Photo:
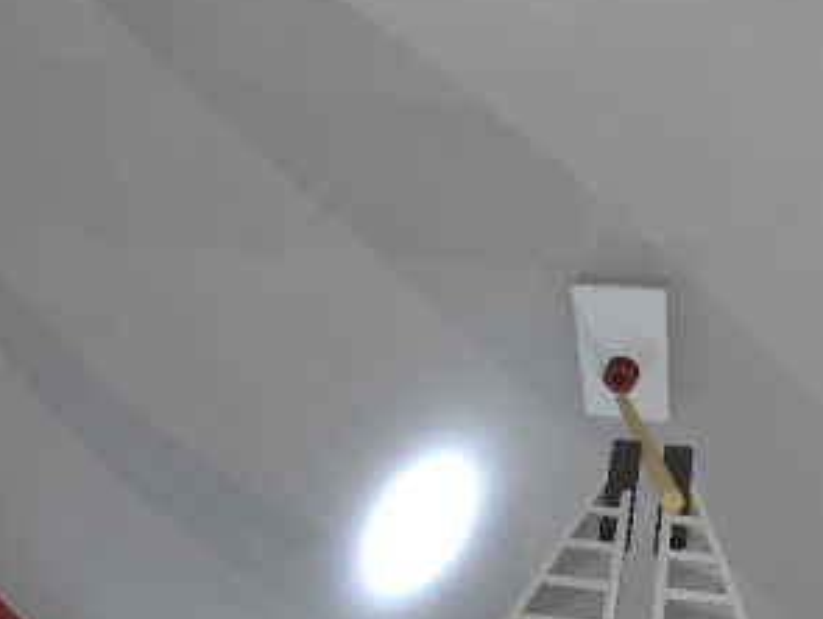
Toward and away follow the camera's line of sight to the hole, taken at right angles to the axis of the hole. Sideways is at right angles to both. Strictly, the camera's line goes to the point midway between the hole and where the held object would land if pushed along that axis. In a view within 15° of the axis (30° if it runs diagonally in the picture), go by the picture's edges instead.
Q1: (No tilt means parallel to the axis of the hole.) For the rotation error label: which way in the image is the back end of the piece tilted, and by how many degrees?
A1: Right, 10°
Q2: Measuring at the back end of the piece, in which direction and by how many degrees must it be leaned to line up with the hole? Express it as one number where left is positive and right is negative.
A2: +10°
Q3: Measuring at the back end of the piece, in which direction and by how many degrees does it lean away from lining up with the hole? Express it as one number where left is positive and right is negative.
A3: -10°
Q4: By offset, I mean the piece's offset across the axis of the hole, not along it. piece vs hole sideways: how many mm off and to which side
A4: 3.3 mm, right
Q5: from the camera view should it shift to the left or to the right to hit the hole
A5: to the left
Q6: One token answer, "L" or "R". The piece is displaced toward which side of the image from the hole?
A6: R
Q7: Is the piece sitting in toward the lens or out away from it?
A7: in
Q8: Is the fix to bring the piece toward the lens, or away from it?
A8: Away from the lens, 2.5 mm.
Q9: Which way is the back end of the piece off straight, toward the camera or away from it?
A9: Toward the camera, by 30°.
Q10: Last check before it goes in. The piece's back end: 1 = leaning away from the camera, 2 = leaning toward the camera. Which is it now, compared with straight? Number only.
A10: 2
